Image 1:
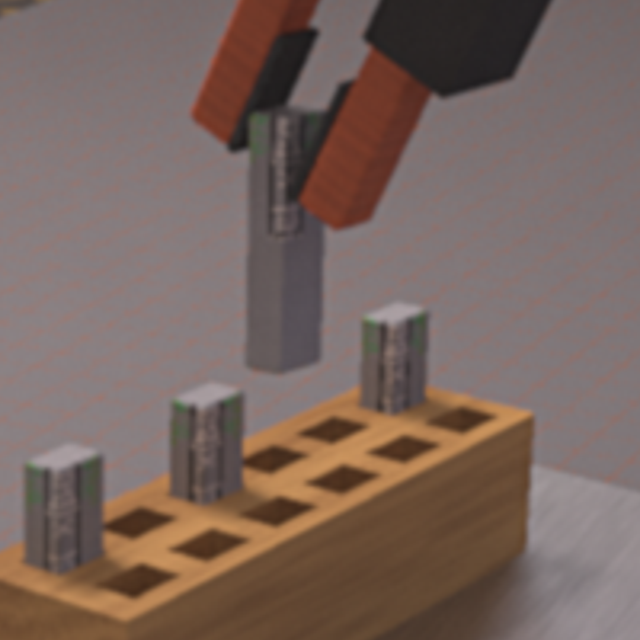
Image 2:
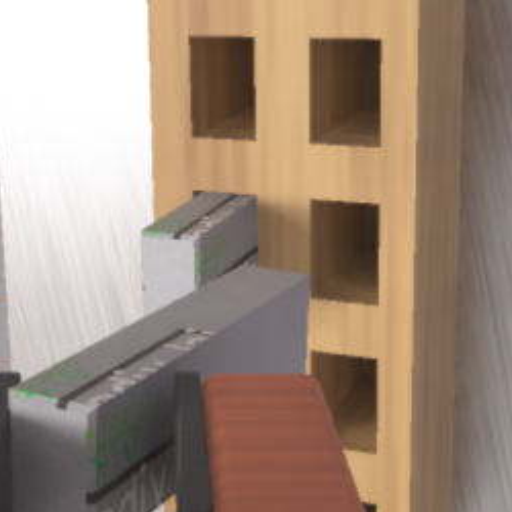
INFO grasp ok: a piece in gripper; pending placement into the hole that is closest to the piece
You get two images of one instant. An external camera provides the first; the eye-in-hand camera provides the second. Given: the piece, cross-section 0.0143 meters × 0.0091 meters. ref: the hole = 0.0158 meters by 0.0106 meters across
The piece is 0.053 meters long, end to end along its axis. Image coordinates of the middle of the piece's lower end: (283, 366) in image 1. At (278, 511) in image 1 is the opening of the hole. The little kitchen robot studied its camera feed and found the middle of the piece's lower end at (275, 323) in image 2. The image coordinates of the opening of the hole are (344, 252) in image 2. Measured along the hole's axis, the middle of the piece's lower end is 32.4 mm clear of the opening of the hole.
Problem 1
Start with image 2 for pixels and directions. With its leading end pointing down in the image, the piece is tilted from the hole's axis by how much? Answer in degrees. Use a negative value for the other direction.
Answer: +3.8

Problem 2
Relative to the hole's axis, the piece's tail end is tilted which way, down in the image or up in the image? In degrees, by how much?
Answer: 3.8° up

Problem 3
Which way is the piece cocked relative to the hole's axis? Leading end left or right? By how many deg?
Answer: 3.4° right
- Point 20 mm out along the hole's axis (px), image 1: (280, 422)
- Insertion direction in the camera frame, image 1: [0.00, 0.94, 0.35]
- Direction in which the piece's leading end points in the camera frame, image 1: [0.00, 0.96, 0.27]
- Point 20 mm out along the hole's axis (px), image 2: (303, 293)
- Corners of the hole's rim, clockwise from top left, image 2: (309, 198), (379, 203), (378, 306), (310, 298)
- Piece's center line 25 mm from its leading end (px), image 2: (188, 381)
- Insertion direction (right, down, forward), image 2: [0.43, -0.23, 0.87]
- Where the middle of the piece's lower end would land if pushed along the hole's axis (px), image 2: (345, 252)
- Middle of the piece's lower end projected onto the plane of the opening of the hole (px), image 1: (279, 511)

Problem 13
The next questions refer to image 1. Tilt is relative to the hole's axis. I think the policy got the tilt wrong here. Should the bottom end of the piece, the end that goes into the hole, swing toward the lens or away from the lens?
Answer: away
